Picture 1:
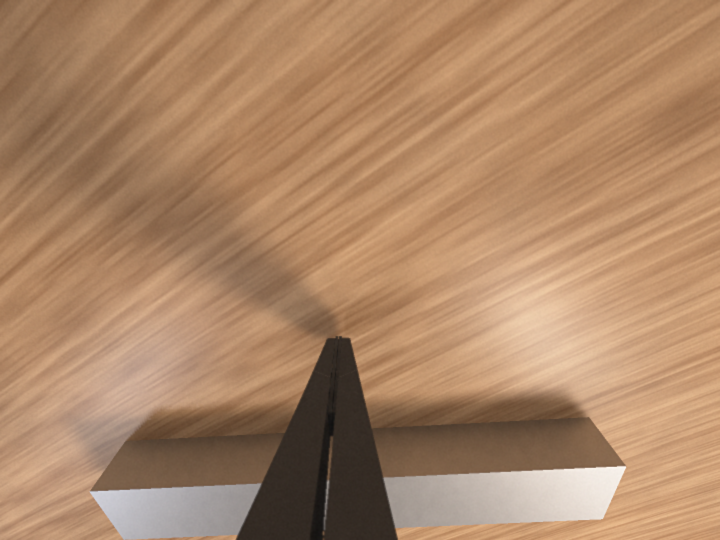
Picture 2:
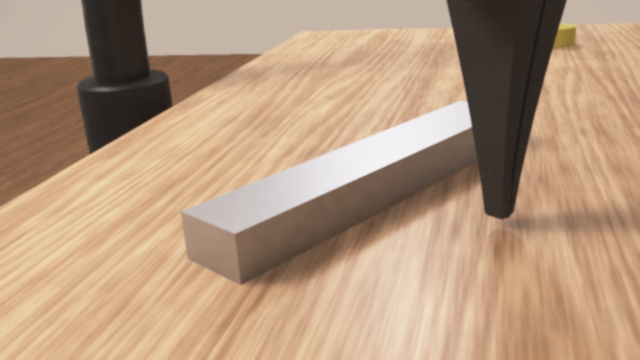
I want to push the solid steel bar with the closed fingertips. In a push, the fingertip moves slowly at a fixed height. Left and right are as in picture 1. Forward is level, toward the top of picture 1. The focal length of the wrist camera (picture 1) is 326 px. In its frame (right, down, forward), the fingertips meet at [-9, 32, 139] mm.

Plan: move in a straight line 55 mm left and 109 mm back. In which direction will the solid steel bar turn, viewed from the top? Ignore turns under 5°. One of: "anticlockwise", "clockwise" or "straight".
anticlockwise

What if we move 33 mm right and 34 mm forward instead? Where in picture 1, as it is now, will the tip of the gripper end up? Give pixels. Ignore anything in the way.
[424, 275]

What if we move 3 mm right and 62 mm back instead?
[349, 443]

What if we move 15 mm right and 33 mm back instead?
[373, 402]

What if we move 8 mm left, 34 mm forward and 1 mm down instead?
[315, 273]
